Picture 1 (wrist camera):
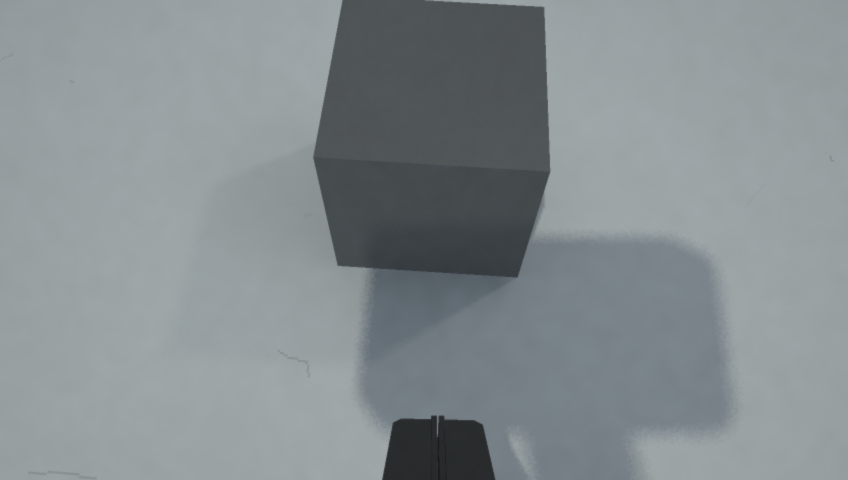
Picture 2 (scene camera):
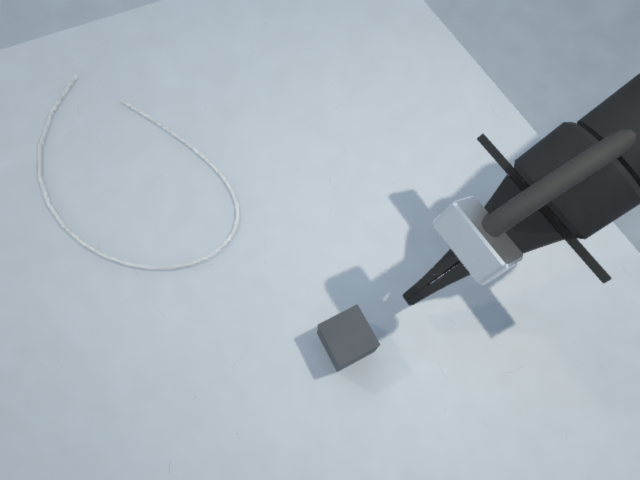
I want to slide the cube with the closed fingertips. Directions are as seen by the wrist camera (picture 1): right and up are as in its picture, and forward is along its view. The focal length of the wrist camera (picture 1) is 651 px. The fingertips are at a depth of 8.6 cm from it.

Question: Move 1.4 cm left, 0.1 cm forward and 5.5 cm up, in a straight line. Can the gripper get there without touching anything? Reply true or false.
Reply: true

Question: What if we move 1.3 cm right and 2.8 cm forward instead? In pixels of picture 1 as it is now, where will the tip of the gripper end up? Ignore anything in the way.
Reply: [506, 388]

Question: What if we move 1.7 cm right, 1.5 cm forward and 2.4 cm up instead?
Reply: [546, 249]

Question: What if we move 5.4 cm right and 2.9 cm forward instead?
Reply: [738, 387]
